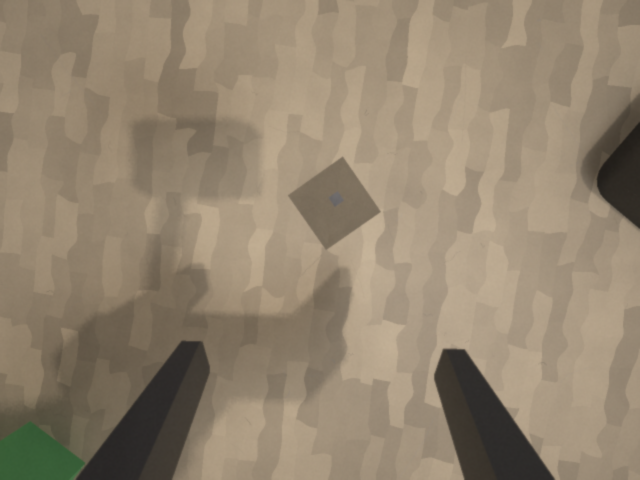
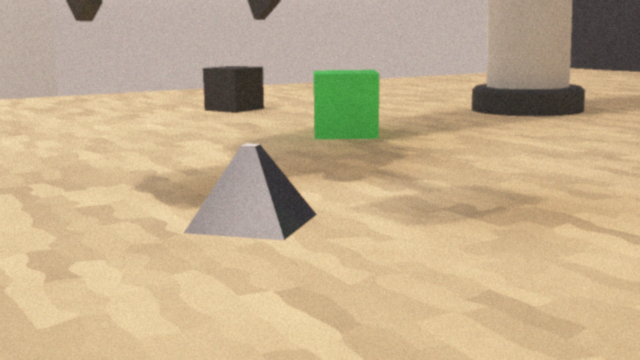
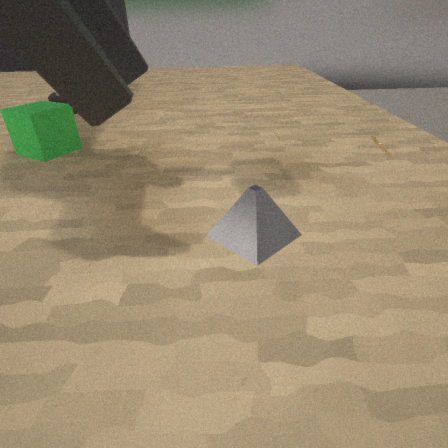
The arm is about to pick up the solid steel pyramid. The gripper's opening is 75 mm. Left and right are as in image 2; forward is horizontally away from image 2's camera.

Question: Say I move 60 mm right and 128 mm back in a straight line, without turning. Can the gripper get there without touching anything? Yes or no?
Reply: Yes
